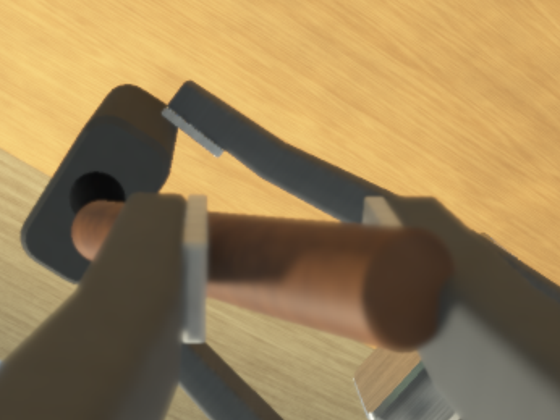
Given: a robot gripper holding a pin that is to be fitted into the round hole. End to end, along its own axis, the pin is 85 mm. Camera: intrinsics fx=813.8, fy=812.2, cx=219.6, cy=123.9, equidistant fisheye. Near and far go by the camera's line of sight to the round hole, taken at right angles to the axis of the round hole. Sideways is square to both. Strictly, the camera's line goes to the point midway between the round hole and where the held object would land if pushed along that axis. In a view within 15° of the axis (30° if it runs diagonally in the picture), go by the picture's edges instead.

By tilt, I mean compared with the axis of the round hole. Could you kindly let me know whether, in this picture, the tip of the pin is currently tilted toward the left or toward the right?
The tip is tilted toward the left.
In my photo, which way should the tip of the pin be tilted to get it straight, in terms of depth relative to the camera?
Toward the camera
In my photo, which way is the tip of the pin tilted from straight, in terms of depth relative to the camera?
Away from the camera
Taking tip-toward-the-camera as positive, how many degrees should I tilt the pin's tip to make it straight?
25 degrees
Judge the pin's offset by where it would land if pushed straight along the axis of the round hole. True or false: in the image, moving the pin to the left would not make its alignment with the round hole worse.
True
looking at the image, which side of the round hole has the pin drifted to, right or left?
right
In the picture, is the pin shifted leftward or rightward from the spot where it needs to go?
It's shifted rightward.
